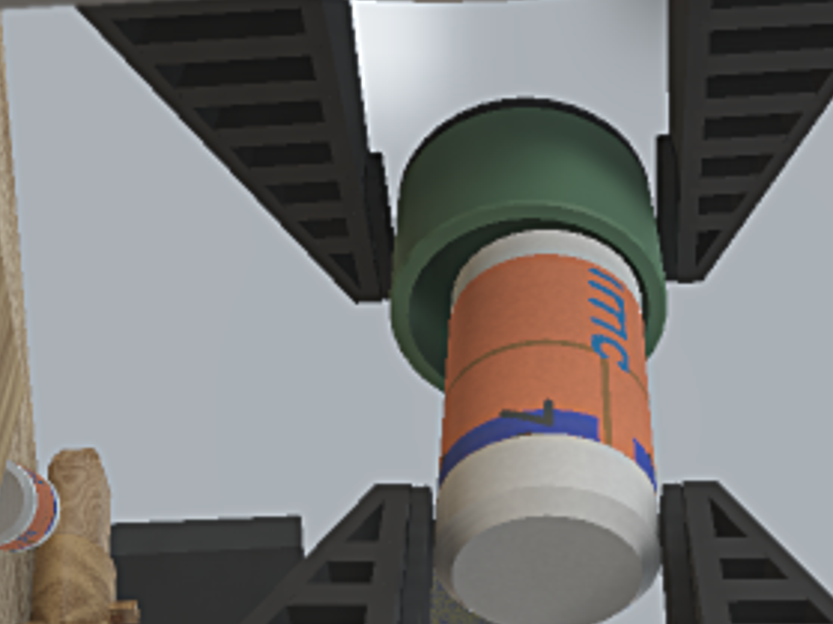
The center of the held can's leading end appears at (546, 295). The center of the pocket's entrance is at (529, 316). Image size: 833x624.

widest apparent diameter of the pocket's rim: 240 px
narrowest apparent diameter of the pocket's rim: 184 px
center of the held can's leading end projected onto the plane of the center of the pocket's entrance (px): (546, 292)

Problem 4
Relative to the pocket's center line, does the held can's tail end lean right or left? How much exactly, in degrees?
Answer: left, 2°

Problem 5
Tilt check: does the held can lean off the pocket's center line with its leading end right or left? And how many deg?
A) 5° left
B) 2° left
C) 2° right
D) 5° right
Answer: C

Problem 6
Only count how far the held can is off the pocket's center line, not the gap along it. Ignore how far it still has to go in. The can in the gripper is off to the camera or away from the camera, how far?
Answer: To the camera, 3.7 mm.

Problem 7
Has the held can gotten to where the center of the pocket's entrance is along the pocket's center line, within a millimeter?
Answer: yes
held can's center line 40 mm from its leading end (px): (547, 550)
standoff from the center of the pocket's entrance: 0.4 mm
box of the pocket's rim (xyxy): [408, 219, 648, 402]
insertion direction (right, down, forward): [-0.04, -0.70, 0.71]
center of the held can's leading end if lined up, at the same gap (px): (529, 319)

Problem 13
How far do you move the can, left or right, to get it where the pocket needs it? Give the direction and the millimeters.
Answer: 2.3 mm left

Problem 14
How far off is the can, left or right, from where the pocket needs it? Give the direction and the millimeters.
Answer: 2.3 mm right
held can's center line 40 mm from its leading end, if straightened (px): (560, 546)
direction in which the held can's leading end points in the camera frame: [-0.01, -0.71, 0.70]
